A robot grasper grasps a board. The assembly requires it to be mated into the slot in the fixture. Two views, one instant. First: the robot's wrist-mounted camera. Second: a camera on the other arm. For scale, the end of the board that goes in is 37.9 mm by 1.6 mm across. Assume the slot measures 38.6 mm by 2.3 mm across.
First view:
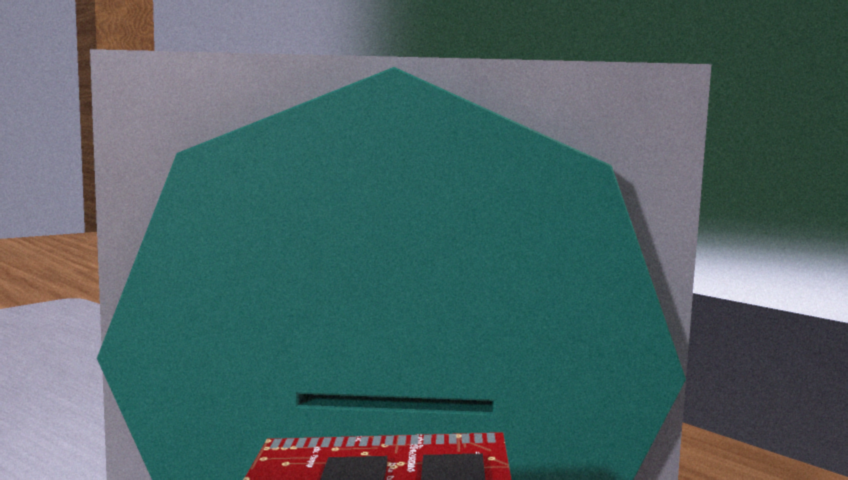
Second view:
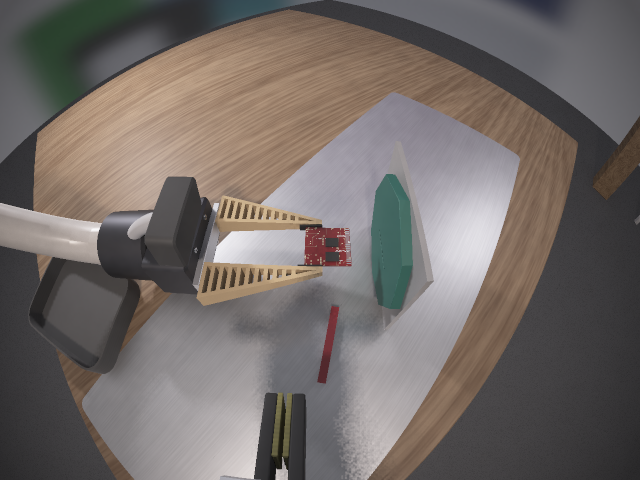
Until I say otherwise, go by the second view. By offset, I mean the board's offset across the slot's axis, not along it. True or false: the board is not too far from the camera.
True
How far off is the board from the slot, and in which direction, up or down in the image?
2.1 mm up
